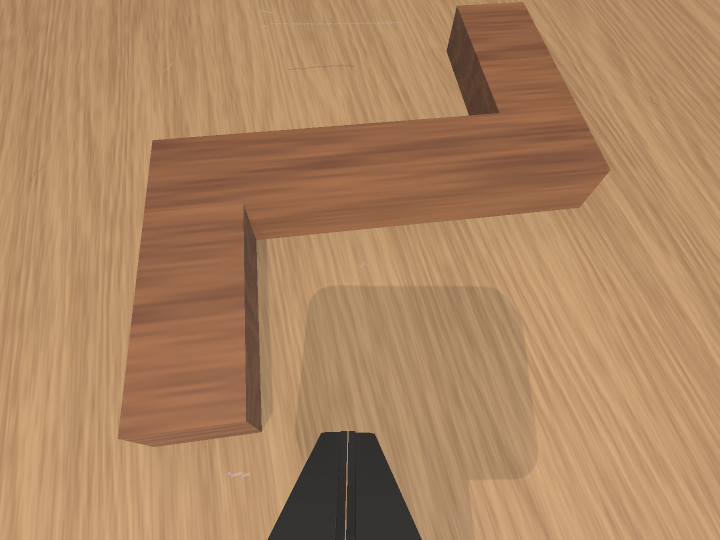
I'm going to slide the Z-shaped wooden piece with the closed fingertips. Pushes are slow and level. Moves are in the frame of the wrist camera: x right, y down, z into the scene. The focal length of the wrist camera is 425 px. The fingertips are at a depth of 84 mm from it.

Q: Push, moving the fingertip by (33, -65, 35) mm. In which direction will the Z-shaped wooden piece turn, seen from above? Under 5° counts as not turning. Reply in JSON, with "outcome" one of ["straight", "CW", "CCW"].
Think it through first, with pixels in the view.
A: The push goes from (347, 442) to (469, 158).
In the view, it goes mostly up.
The center of mass is at (378, 176). Projected to the push's height, it's at (379, 169).
The push's line passes right of the center of mass.
Pushing up, right of the center of mass, turns it counterclockwise.
Answer: {"outcome": "CCW"}
